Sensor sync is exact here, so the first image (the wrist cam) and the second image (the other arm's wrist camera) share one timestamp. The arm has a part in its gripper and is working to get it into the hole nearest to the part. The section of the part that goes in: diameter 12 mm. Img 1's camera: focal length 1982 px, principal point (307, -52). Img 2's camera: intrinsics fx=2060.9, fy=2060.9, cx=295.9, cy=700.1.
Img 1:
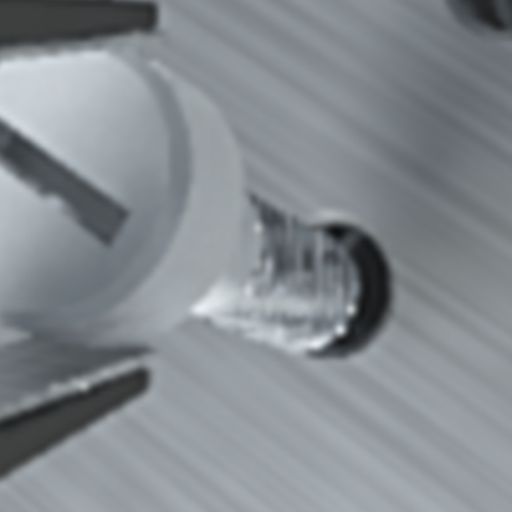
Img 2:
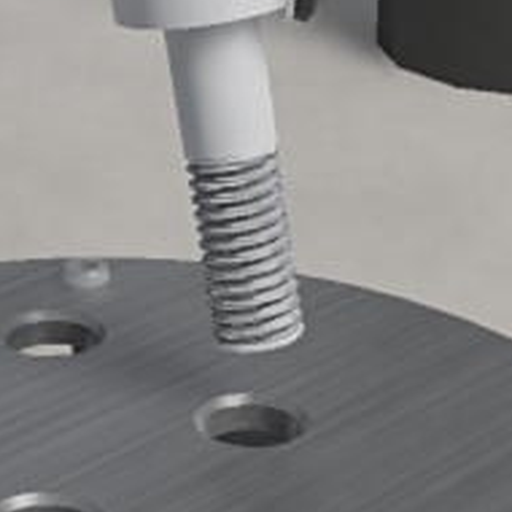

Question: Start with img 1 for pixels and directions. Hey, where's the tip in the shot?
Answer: (303, 290)
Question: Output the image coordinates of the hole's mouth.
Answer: (330, 284)
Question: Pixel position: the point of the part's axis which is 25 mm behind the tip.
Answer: (198, 243)
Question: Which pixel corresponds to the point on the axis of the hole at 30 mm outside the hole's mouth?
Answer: (187, 291)
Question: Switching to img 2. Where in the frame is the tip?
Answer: (259, 337)
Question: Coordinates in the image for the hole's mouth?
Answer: (252, 419)
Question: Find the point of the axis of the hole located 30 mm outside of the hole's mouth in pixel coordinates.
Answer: (257, 201)
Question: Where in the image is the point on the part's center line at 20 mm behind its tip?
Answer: (236, 184)
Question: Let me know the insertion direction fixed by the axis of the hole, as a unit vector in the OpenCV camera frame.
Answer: [-0.04, 0.82, 0.57]
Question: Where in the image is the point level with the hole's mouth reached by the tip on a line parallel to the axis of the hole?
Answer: (257, 412)
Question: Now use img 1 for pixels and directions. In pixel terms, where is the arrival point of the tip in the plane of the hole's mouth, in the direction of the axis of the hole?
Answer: (349, 288)
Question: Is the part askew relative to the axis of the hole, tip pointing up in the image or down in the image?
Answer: Down
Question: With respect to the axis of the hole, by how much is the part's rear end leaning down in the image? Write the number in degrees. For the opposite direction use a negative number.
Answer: -10
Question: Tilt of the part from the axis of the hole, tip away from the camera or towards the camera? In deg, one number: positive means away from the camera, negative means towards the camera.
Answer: 5
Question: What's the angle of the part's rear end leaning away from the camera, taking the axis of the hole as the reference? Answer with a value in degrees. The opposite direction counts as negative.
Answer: -5
